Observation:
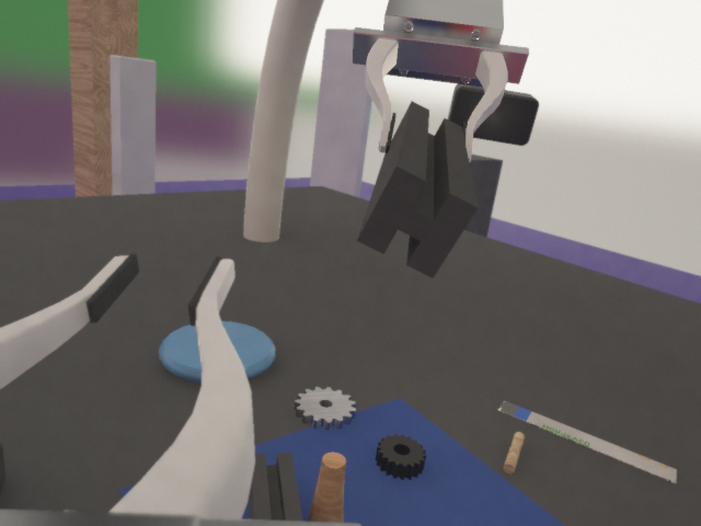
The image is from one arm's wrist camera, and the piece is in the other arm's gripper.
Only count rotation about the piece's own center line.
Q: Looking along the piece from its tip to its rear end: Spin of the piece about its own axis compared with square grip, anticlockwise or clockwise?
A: Clockwise
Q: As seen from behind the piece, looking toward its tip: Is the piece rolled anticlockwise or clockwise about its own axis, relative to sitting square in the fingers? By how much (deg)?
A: Anticlockwise, 19°
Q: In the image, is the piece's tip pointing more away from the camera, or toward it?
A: Toward
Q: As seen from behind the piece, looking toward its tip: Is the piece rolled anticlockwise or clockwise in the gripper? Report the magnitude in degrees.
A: Anticlockwise, 19°
